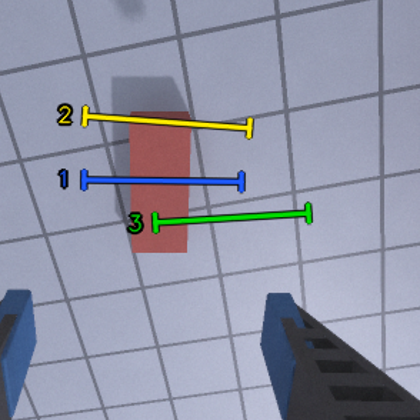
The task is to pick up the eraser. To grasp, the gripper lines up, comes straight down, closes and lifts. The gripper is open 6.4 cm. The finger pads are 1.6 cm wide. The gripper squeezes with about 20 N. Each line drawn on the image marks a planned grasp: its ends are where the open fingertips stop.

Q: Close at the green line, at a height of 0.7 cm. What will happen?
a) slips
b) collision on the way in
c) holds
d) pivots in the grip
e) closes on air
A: b
